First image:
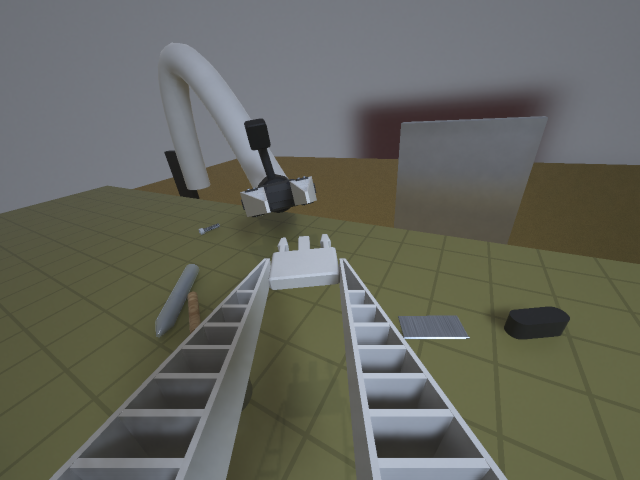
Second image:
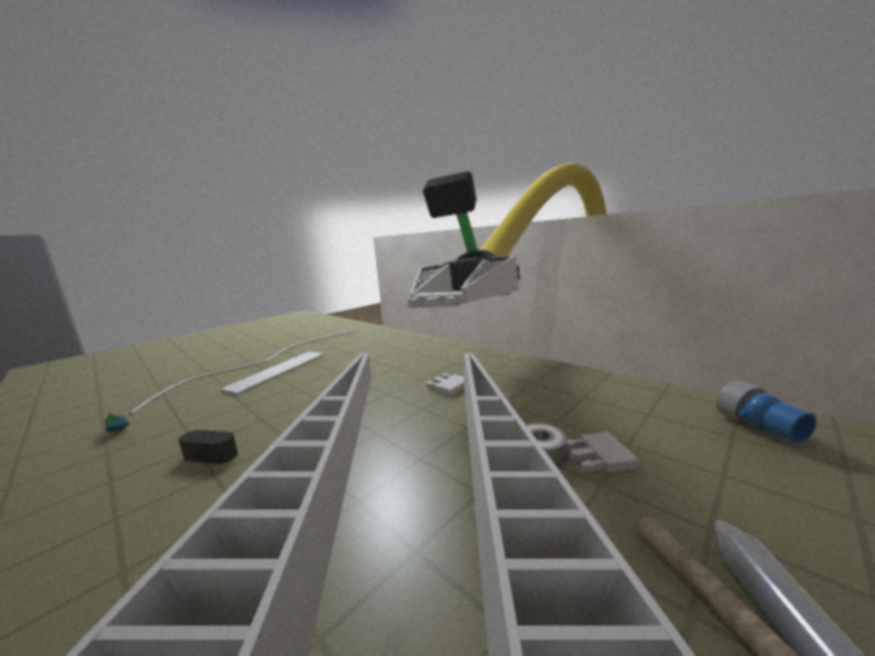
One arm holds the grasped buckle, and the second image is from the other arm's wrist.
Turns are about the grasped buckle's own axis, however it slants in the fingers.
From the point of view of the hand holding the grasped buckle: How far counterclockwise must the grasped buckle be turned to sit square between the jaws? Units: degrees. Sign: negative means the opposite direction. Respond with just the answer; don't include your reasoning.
-4.2
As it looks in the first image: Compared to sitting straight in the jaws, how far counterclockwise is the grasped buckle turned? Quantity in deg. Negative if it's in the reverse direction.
4.2
